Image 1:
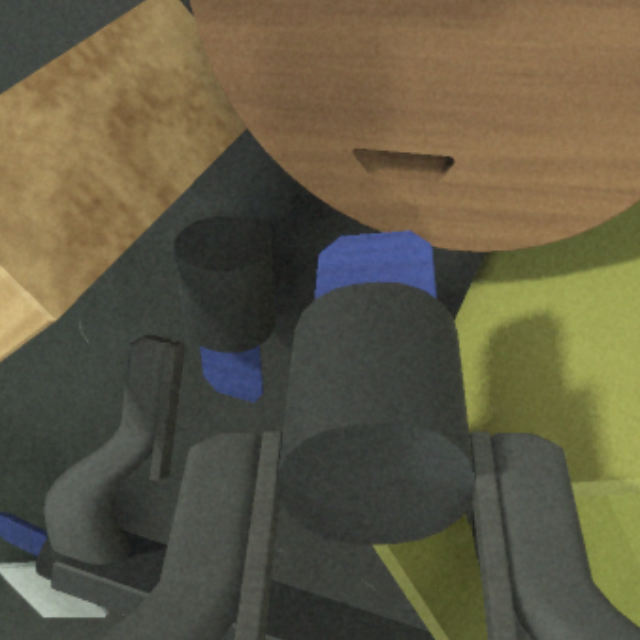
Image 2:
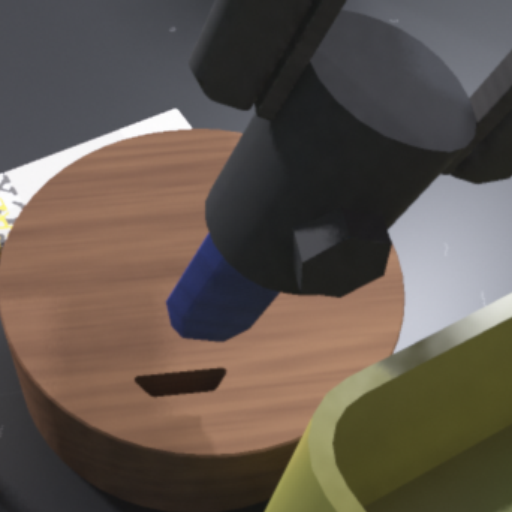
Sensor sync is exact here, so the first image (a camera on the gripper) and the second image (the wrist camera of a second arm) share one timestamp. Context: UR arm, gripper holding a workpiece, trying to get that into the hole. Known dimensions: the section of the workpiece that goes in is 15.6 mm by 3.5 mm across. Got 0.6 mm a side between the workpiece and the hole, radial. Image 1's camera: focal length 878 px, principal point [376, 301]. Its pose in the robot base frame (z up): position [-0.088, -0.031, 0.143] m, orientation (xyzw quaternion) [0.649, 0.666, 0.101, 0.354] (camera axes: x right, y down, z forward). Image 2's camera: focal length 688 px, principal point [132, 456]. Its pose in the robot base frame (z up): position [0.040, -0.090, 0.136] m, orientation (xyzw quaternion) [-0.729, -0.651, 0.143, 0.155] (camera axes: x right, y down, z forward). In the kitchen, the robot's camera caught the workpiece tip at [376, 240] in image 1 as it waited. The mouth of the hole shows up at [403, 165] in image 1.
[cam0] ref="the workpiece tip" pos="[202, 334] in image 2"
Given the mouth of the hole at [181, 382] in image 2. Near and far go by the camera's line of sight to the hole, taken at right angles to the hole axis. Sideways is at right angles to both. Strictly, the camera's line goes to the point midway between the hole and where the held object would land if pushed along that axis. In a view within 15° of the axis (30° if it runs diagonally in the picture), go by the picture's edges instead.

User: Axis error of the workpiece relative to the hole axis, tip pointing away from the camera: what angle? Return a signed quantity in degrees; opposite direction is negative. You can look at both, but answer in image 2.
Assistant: -4.6
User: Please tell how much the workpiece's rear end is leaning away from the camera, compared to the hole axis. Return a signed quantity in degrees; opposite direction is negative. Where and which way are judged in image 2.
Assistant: 4.6
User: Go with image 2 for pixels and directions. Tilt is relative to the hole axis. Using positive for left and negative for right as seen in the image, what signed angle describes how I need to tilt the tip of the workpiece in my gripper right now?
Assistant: -19.4°
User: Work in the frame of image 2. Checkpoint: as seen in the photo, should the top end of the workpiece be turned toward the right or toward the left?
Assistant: left
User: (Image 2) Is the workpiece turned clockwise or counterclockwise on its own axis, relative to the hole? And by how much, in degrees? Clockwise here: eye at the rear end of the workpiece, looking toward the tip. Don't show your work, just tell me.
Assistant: 0.4° counterclockwise
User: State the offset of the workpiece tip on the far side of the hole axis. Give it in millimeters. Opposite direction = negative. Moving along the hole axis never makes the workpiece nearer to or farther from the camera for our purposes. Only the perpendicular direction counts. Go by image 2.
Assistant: -1.5
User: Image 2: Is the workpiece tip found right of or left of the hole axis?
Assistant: Right
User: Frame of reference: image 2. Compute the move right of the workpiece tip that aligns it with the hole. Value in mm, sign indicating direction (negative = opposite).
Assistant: -2.3
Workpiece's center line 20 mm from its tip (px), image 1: [376, 330]
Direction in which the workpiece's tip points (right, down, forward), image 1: [0.00, -0.62, 0.79]
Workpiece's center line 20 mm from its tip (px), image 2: [266, 247]
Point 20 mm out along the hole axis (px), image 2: [189, 316]
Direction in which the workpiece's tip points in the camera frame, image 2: [-0.33, 0.41, 0.85]
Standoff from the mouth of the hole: 17.9 mm
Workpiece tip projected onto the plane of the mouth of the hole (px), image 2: [193, 391]
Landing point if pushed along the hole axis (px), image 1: [415, 178]
